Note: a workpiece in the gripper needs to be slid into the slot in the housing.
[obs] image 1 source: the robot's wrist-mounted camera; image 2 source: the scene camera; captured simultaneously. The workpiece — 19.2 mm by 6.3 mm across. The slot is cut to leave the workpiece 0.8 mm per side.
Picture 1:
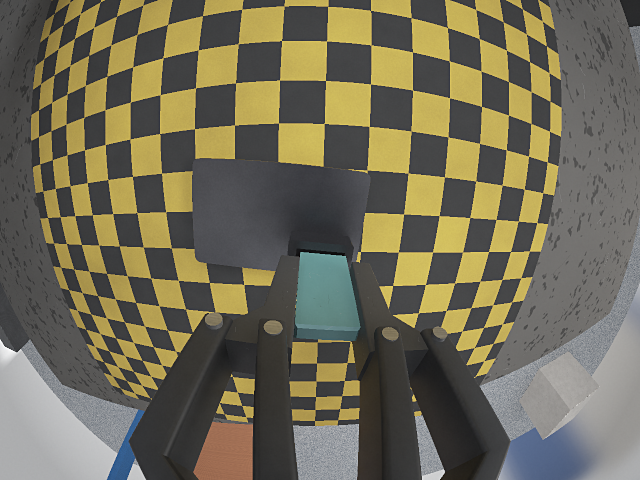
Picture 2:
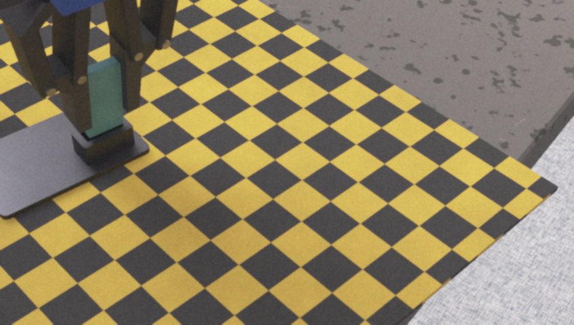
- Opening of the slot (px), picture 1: (319, 259)
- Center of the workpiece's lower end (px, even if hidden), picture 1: (322, 259)
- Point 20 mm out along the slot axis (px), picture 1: (321, 282)
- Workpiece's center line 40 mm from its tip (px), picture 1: (326, 329)
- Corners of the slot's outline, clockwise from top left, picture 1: (296, 248), (344, 253), (342, 269), (294, 264)
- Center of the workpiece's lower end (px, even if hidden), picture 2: (103, 127)
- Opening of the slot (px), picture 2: (102, 129)
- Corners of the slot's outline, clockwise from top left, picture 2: (79, 133), (116, 117), (124, 125), (87, 142)
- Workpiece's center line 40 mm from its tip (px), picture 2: (99, 69)
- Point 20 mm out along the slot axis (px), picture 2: (97, 98)
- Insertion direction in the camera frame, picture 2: [-0.03, 0.73, 0.69]
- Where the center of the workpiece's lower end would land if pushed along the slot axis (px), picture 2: (103, 128)
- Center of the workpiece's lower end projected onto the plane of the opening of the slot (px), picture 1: (322, 258)
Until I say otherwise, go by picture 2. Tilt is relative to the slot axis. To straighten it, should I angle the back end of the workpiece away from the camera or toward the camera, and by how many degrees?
Away from the camera, 6 degrees
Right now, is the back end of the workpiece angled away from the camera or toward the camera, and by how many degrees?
Toward the camera, 6 degrees
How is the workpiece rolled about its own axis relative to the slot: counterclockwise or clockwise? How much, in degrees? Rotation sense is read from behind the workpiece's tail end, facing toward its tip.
0°
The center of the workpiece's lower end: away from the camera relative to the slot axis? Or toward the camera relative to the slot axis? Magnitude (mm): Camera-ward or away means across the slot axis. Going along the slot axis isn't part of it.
Away, 0.6 mm
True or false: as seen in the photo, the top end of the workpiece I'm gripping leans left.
False
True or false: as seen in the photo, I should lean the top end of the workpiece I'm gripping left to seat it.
True
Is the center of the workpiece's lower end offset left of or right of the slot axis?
Right
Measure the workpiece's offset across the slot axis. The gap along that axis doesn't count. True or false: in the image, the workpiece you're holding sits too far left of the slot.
False
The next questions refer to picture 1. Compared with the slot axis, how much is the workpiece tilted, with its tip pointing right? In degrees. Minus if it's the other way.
+1
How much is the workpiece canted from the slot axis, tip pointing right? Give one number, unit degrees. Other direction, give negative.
+1
